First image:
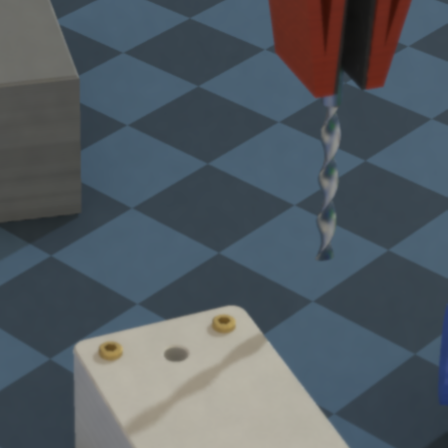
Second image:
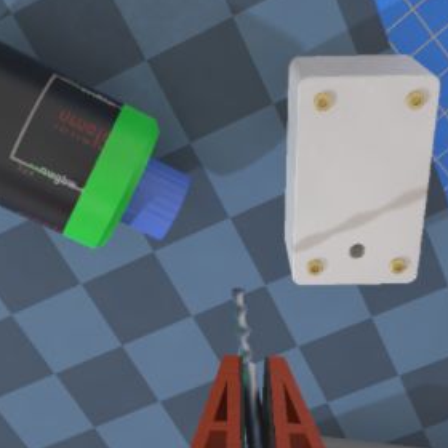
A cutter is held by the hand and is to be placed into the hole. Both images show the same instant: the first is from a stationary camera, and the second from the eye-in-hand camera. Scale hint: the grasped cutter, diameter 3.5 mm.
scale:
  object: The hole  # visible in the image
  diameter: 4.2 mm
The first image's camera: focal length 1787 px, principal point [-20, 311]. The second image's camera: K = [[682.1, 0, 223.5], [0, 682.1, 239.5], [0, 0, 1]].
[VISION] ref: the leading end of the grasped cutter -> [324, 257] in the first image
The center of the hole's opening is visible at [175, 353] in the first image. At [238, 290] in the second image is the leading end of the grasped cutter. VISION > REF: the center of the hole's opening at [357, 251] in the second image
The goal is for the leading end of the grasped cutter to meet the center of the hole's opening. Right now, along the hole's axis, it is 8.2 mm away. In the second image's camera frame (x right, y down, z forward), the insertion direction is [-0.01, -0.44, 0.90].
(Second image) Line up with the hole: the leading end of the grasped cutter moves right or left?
right

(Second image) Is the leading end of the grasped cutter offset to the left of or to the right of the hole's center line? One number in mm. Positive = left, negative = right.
30.8

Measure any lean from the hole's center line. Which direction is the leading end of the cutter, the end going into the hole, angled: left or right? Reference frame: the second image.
left

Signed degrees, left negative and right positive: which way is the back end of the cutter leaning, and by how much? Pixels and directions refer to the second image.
+2.0°

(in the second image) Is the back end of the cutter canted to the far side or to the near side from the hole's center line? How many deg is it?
far side, 0.6°
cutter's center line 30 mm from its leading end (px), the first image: [331, 109]
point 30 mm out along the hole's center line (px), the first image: [179, 206]
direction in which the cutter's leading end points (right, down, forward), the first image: [0.08, 0.79, 0.60]
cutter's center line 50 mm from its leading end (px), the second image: [255, 431]
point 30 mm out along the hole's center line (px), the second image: [383, 316]
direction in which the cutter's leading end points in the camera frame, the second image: [-0.04, -0.44, 0.90]
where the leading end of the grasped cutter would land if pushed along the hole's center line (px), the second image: [237, 274]
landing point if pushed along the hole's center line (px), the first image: [321, 296]

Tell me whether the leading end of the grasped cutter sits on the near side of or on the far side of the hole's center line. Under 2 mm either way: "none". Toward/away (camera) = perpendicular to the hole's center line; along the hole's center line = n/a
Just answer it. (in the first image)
far side

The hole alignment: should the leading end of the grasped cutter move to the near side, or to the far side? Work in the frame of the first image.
near side
